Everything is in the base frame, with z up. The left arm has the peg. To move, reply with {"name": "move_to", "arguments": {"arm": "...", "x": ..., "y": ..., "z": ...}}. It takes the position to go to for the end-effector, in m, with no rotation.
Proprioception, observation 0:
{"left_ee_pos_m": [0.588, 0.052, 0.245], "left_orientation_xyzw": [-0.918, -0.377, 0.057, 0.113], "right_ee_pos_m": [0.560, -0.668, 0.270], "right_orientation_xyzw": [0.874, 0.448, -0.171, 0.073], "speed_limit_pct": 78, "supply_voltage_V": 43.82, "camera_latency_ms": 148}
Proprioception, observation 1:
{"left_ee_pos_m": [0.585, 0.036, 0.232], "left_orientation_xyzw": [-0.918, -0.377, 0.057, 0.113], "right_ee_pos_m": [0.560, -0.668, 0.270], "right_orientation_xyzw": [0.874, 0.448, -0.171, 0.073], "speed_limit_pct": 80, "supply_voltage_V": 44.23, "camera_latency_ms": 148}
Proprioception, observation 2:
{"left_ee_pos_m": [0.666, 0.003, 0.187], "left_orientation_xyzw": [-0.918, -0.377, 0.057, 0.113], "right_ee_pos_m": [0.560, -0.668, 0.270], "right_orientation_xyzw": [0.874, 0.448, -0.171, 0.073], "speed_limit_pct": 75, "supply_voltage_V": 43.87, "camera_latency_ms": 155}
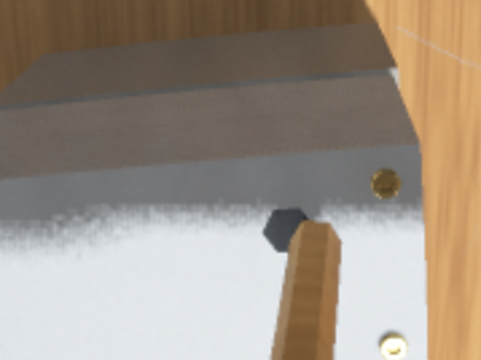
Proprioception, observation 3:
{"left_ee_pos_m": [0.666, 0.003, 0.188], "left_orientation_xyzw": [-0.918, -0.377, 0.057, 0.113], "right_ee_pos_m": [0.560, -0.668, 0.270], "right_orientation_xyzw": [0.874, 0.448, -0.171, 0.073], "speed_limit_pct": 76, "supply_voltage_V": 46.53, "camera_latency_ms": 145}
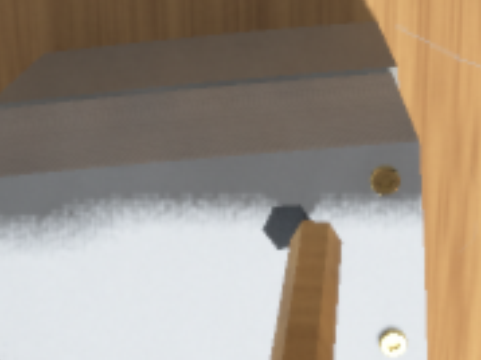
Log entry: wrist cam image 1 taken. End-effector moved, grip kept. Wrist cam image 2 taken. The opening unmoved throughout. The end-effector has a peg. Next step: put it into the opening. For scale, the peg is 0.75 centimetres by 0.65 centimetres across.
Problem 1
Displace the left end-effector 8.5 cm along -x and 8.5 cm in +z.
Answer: {"name": "move_to", "arguments": {"arm": "left", "x": 0.581, "y": 0.003, "z": 0.273}}
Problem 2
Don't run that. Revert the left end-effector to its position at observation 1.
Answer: {"name": "move_to", "arguments": {"arm": "left", "x": 0.585, "y": 0.036, "z": 0.232}}
